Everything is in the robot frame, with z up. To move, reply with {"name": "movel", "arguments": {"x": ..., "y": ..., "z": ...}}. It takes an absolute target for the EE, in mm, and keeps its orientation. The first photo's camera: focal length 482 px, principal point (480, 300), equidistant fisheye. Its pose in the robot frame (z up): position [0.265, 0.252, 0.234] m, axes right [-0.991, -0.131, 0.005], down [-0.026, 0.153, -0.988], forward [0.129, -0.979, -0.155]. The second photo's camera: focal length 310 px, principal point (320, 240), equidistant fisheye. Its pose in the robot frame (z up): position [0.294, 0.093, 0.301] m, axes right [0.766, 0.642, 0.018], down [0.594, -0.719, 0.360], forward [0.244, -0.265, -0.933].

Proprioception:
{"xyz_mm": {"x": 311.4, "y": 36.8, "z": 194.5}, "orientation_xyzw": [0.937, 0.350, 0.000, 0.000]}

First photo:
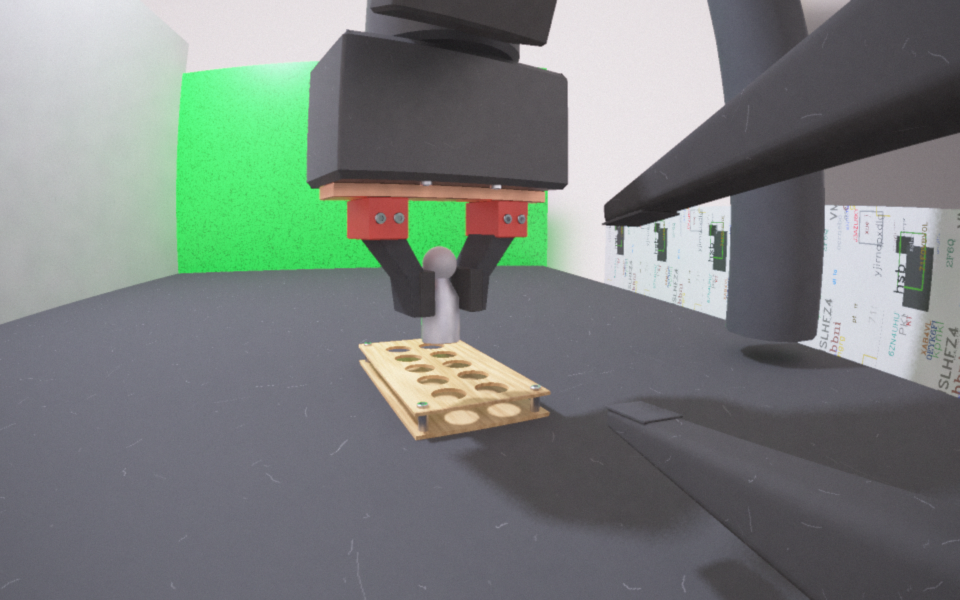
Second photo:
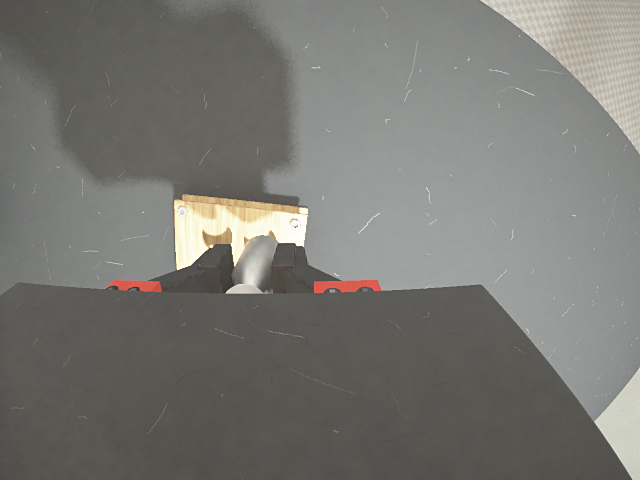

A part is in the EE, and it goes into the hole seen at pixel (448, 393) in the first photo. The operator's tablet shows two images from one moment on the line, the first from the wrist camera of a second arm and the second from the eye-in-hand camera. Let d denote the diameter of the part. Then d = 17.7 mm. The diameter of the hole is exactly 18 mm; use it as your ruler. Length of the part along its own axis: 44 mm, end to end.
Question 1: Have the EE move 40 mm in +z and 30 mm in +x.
{"name": "movel", "arguments": {"x": 341.4, "y": 36.8, "z": 234.5}}
